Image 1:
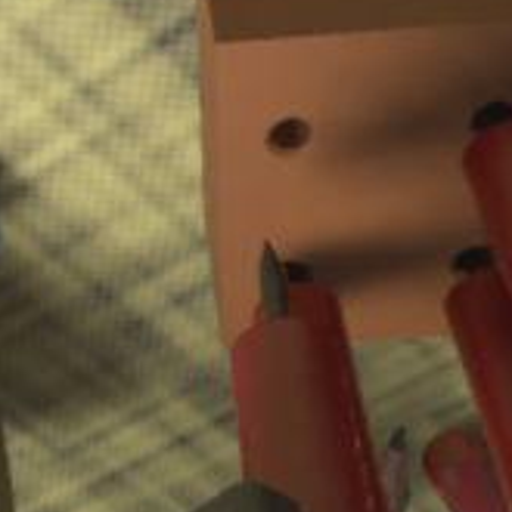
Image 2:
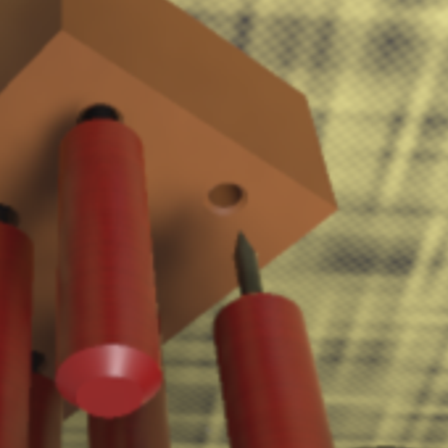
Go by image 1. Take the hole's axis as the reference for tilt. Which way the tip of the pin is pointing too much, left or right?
It points too much to the right.
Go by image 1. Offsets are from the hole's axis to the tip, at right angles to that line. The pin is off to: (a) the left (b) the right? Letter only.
a
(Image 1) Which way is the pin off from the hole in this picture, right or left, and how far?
Left, 5.1 mm
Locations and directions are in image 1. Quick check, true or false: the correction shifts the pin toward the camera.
True
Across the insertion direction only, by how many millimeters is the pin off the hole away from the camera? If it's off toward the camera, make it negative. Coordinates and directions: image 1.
+3.0 mm
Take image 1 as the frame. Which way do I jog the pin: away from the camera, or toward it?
toward
